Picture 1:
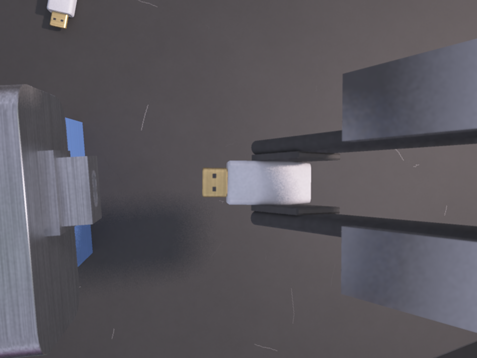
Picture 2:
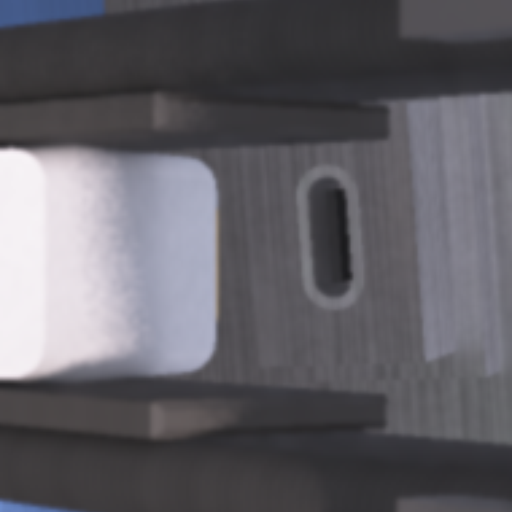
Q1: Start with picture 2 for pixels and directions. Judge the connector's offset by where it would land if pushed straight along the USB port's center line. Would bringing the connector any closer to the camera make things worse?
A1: Yes

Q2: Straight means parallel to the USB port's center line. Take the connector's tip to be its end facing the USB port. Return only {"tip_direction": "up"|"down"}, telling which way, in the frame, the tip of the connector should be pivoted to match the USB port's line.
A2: {"tip_direction": "up"}

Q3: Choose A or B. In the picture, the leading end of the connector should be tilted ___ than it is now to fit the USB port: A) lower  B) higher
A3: B

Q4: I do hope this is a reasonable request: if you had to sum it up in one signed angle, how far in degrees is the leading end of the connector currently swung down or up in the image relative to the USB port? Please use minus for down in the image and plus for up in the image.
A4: -4°

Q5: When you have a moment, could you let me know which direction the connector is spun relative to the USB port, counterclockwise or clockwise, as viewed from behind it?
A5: Clockwise
